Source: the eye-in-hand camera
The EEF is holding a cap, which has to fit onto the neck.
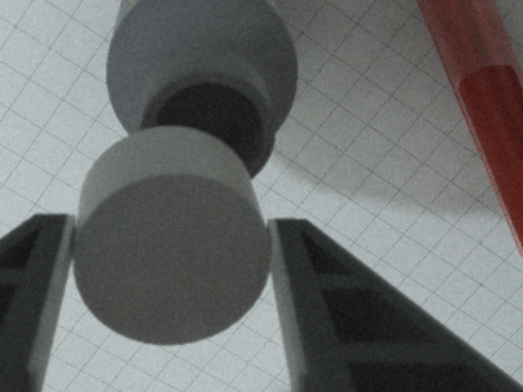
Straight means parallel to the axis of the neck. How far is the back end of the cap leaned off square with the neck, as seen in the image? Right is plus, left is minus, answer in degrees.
3°

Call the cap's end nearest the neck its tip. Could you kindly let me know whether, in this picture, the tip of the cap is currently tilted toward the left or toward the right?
The tip is tilted toward the left.

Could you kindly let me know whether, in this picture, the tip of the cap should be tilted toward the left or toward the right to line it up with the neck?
The tip should be tilted toward the right.

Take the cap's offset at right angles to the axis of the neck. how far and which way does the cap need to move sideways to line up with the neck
7.2 mm right

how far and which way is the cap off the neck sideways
7.2 mm left

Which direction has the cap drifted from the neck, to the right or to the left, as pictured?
It has drifted to the left.

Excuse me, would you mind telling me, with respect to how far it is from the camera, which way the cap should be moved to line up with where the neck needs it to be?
Nearer the camera

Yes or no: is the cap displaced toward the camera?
No
